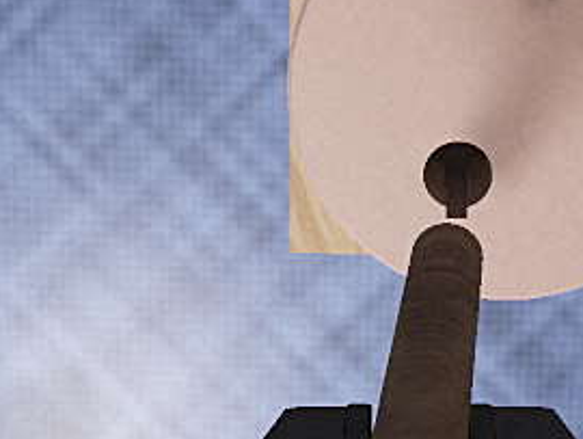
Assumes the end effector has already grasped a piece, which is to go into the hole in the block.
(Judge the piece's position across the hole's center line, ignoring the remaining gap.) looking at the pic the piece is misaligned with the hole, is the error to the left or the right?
to the left
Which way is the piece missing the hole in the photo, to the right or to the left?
It's missing it to the left.
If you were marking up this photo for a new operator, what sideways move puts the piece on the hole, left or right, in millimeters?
Right, 1.9 mm
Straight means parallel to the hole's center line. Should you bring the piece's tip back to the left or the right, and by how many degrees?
The left, 4°
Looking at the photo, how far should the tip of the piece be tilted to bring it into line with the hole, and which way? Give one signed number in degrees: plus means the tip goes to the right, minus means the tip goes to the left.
-4°
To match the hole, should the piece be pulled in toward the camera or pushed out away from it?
Pulled in
